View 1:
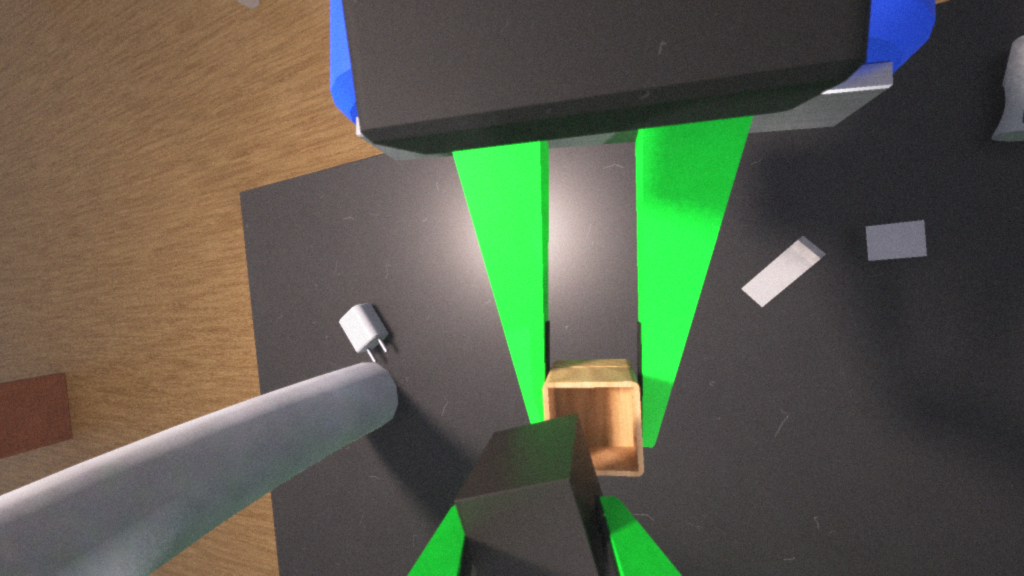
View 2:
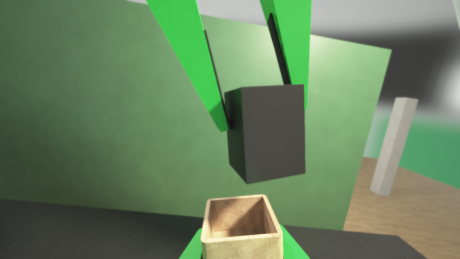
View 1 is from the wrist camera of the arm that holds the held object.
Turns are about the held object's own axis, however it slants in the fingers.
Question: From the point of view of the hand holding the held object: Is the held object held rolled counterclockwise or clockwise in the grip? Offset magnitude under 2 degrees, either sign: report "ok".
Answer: counterclockwise

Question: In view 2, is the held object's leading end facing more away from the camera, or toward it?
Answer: away

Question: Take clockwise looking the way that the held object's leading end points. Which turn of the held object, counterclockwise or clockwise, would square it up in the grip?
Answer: clockwise
